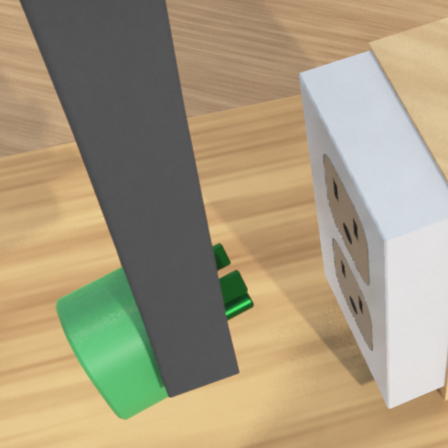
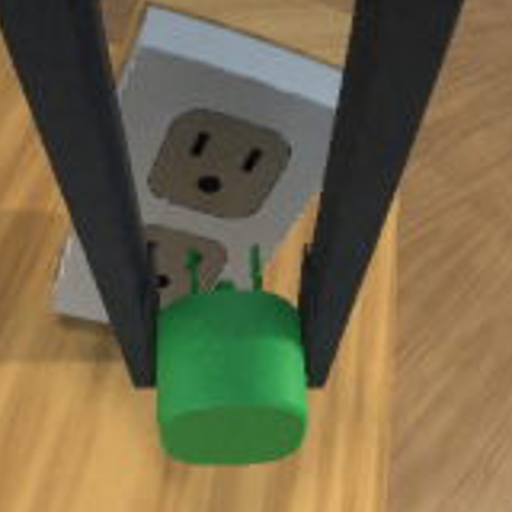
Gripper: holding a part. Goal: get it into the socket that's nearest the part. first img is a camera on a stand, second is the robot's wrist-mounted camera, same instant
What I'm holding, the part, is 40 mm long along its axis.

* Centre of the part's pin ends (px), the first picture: [242, 281]
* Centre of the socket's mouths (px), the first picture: [346, 221]
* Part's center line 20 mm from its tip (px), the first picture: [167, 320]
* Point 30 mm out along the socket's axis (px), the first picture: [232, 262]
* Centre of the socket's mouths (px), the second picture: [217, 167]
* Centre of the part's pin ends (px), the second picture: [224, 268]
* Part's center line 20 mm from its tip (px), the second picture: [228, 347]
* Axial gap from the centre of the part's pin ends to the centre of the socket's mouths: 2.94 cm
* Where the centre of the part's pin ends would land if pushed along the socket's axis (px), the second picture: [228, 181]
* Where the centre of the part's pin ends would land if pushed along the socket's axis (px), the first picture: [352, 240]

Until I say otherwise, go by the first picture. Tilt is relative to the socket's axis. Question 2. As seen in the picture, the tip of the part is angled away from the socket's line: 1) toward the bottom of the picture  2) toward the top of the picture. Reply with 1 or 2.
2

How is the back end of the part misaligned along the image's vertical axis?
Tilted down

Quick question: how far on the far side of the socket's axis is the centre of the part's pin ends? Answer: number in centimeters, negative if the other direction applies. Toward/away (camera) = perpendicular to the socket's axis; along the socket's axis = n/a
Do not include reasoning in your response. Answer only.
+0.09

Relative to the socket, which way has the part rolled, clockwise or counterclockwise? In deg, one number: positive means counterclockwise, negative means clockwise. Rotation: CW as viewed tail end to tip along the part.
+22

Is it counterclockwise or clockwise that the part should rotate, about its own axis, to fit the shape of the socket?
Clockwise

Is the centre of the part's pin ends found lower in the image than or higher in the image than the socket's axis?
Lower

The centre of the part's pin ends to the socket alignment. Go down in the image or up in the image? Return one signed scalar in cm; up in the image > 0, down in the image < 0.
+0.50

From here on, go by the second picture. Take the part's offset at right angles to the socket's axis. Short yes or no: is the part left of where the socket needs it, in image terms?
No
